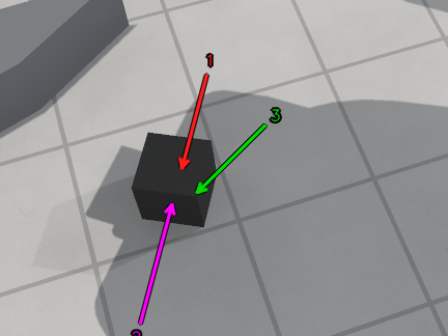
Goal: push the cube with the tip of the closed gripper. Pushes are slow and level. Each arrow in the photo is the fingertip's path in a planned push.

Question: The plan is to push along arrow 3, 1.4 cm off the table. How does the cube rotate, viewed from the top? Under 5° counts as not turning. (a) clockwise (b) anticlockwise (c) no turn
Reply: a
